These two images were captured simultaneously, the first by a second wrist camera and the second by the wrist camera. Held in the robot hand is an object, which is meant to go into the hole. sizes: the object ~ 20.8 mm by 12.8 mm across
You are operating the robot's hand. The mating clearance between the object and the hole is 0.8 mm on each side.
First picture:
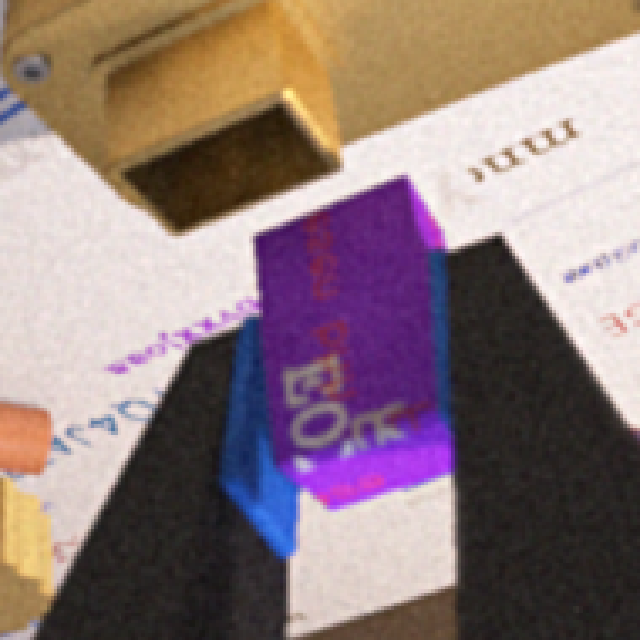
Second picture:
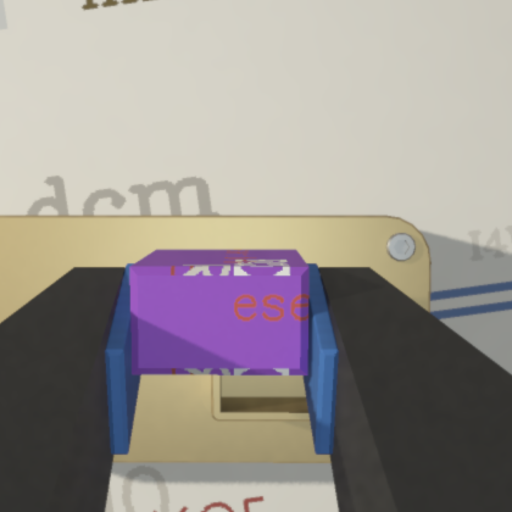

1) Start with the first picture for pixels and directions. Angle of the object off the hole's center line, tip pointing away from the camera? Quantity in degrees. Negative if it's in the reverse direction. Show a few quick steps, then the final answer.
If it were straight, the object would be seen about 53° from end-on
It's seen about 50° from end-on
Its back end leans 53 - 50 = 3° closer to the camera, so its tip points farther from the camera
Answer: 3
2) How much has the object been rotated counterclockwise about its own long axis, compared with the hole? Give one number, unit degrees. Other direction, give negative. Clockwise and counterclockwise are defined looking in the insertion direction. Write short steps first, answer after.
Across its tip, its midline runs from (280, 254) to (417, 200)
Matched to the hole, that would run from (280, 254) to (417, 200)
So it's rolled about 0°
Answer: 0
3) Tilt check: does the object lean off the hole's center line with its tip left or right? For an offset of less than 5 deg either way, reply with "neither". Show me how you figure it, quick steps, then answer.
Tip at (348, 227)
30 mm back along its center line: (384, 434)
If it were straight, that would be at (385, 441)
The difference has a component of 0.8 px left
At about 9.09 px/mm, that's 0.8 / 9.09 = 0.1 mm
Its back end leans asin(0.1 / 30) = 0° that way
Answer: neither
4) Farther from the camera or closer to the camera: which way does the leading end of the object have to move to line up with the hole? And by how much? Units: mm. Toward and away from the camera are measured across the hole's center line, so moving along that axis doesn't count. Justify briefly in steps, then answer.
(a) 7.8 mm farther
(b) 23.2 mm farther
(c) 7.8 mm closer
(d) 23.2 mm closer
Tip at (348, 227), hole at (226, 170)
Gap along the axis ≈ 5.2 mm
Pushed straight in, it lands at (342, 195)
Its miss has a component of 40.1 px farther from the camera
Scale that way ≈ 5.15 px/mm
Offset = 40.1 / 5.15 = 7.8 mm
Answer: c
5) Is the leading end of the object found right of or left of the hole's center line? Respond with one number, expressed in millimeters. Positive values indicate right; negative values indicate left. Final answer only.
13.9
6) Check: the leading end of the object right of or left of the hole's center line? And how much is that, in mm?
right, 13.9 mm
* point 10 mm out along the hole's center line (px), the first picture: (232, 235)
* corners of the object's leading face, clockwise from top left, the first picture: (261, 230), (400, 174), (433, 224), (299, 276)
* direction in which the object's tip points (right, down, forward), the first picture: [-0.15, -0.79, 0.59]
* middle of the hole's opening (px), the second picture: (291, 368)
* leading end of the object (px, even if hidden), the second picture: (226, 291)
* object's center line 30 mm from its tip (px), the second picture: (220, 317)
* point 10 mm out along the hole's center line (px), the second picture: (294, 377)
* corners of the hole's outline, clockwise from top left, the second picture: (220, 322), (362, 322), (361, 413), (220, 412)
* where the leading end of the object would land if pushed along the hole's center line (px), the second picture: (226, 289)
